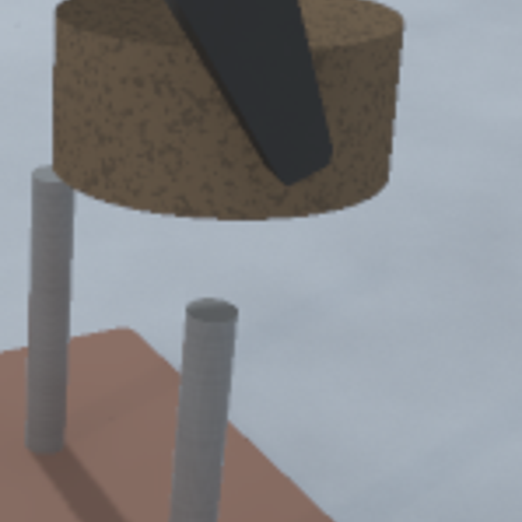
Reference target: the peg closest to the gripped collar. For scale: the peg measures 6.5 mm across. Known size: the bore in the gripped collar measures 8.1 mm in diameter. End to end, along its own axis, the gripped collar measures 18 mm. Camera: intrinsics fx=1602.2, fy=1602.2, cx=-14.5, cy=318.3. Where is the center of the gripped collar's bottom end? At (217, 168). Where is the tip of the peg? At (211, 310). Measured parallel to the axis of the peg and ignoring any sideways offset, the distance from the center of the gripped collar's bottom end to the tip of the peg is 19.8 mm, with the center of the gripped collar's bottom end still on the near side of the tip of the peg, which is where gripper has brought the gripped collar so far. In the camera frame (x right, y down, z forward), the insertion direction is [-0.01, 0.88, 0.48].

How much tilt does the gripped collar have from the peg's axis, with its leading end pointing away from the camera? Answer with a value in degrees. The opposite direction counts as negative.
-6.4
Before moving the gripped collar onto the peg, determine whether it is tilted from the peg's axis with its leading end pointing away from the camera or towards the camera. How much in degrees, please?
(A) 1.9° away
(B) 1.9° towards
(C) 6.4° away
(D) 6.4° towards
D
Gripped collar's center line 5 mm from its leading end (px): (220, 127)
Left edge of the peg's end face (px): (185, 308)
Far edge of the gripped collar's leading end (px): (222, 125)
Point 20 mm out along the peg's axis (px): (225, 160)
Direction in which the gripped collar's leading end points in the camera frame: [0.00, 0.93, 0.37]
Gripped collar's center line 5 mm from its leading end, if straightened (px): (221, 128)
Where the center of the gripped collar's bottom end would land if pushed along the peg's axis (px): (205, 317)
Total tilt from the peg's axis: 6.6°
